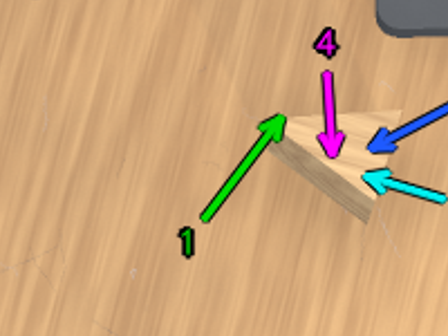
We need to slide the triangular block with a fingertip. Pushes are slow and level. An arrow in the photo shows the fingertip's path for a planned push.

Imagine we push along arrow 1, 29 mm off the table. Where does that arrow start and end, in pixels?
From (204, 218) to (280, 118)

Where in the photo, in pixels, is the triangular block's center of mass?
(344, 158)

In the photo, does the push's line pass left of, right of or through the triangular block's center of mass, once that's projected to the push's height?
Left of it

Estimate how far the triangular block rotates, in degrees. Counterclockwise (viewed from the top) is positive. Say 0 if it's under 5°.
-19
